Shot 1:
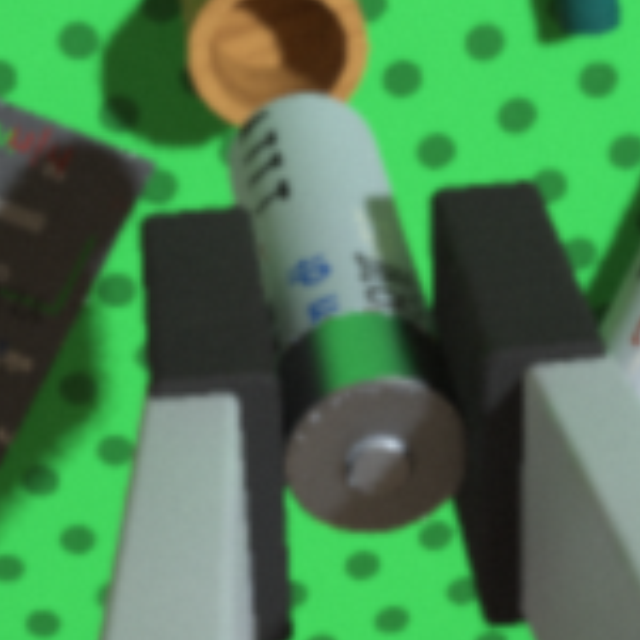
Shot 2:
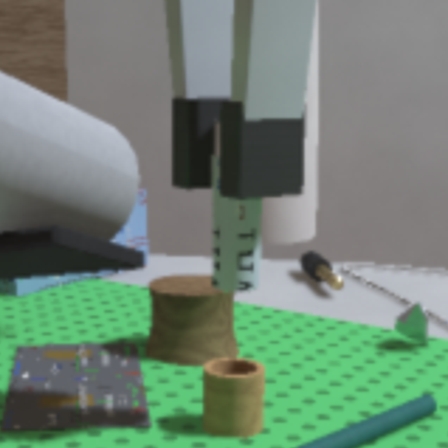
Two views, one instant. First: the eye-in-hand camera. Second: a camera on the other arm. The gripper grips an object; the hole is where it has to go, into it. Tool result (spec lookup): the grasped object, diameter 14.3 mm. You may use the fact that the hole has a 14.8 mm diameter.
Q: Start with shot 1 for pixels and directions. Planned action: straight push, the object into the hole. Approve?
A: Yes. It's lined up and straight, so push it straight in.
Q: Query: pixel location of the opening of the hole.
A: x=279, y=51
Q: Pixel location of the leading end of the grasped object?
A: x=302, y=160
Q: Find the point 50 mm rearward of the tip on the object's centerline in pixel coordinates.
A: x=378, y=461
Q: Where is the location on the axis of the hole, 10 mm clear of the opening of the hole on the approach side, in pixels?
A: x=287, y=91
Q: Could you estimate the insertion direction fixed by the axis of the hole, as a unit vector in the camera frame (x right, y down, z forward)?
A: [-0.02, -0.46, 0.89]
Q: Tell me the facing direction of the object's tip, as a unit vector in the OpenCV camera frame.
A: [-0.04, -0.46, 0.89]
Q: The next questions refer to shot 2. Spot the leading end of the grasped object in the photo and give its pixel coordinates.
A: x=235, y=286
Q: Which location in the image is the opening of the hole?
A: x=234, y=367
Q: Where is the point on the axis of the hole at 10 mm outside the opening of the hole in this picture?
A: x=234, y=336
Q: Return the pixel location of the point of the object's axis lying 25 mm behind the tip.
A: x=237, y=204
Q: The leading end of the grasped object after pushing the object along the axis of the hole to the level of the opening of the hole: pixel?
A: x=234, y=367
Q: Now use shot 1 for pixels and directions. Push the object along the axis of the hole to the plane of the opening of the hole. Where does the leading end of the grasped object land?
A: x=278, y=51
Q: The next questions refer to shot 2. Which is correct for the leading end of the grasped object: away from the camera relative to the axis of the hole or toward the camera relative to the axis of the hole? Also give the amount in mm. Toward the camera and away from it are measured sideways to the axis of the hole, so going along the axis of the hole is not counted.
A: 0.0 mm
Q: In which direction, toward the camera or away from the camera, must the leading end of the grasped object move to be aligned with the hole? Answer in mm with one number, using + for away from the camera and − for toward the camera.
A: 0.0
